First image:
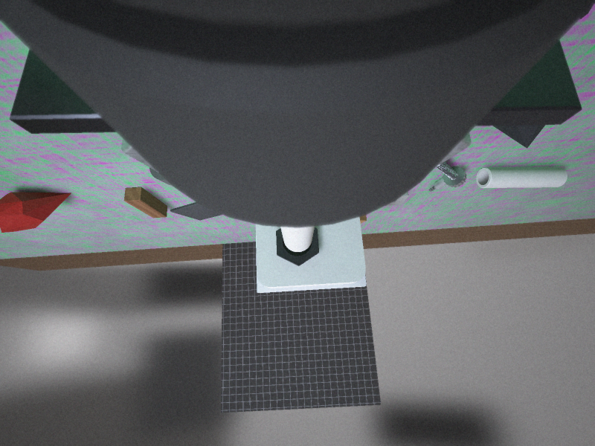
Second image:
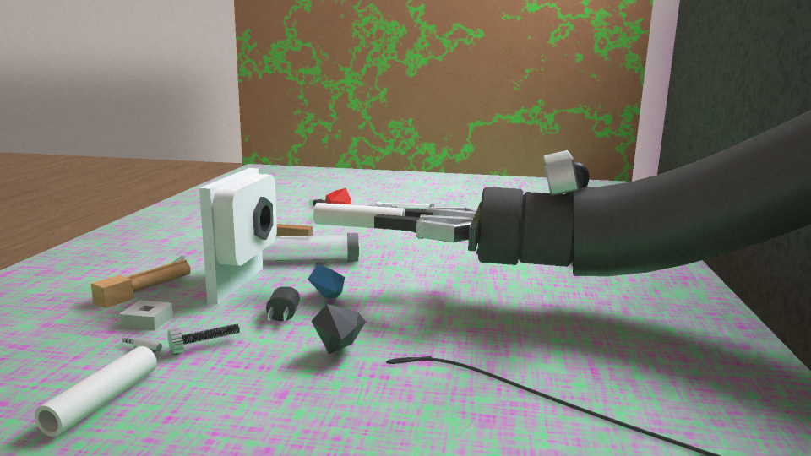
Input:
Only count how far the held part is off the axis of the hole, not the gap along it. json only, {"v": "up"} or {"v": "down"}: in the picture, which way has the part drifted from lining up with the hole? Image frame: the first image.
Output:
{"v": "down"}
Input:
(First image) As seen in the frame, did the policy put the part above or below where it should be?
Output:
Below
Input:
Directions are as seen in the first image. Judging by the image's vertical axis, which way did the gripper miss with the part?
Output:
Down
